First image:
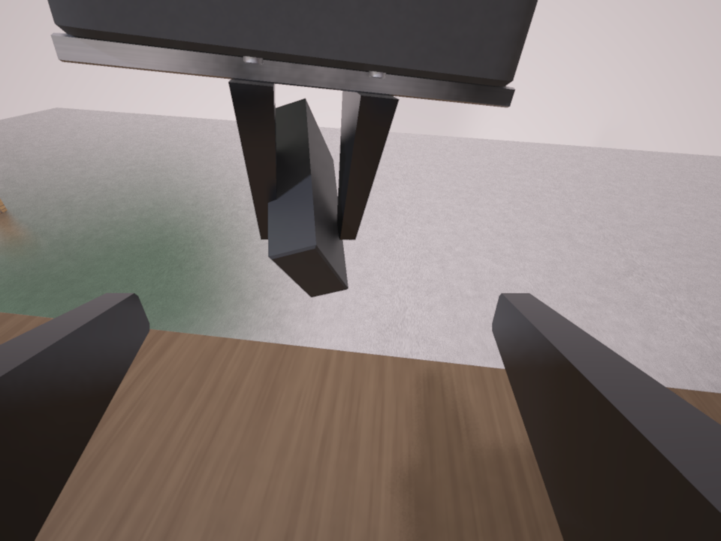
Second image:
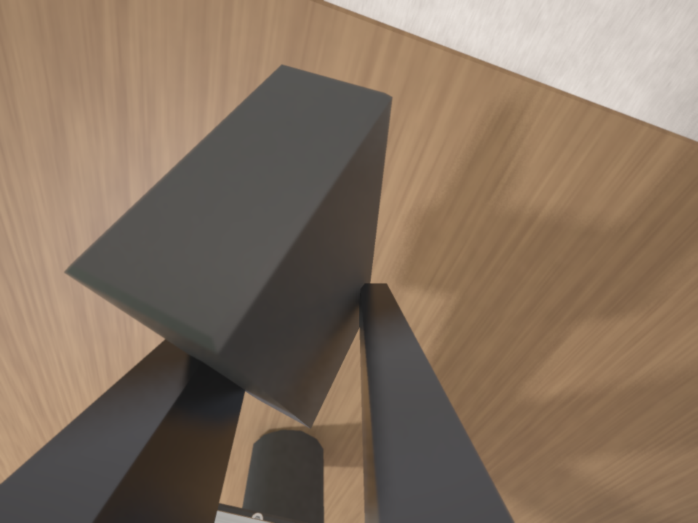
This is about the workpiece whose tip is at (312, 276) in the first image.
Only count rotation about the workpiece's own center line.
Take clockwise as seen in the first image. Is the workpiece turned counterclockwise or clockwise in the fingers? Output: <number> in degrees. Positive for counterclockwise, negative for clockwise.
26
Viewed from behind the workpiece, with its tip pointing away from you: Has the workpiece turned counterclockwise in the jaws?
no
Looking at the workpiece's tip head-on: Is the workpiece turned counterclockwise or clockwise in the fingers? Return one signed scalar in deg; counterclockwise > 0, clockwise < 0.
26
